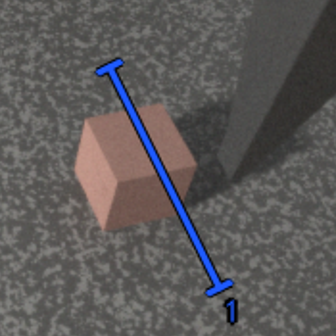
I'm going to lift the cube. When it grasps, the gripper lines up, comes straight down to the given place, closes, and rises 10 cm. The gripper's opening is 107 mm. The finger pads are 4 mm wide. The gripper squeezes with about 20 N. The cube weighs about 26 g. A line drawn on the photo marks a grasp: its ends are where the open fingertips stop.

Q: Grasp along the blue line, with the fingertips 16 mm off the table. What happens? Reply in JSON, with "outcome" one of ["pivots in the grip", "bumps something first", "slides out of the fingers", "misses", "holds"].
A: {"outcome": "holds"}
